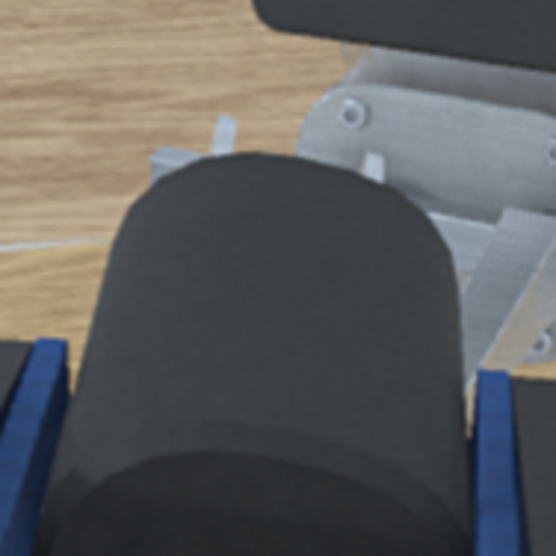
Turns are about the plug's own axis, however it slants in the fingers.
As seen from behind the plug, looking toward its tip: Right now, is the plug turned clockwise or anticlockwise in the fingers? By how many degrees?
13 deg clockwise

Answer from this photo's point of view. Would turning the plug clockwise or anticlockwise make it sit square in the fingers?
Anticlockwise
